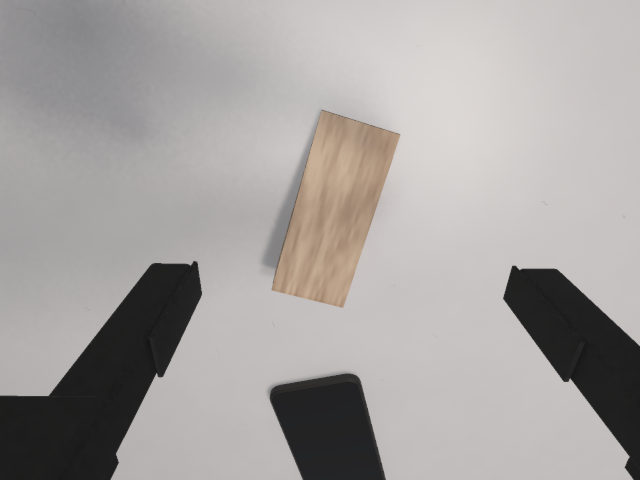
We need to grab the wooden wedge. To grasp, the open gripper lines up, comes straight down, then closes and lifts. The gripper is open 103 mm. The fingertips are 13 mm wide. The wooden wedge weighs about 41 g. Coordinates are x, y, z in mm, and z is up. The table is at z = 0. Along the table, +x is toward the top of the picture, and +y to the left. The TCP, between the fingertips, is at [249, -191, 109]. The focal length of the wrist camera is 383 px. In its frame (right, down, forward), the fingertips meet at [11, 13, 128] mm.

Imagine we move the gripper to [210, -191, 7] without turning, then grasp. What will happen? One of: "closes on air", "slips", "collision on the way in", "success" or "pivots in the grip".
success

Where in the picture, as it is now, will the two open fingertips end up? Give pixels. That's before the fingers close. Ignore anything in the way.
[255, 241] and [421, 244]
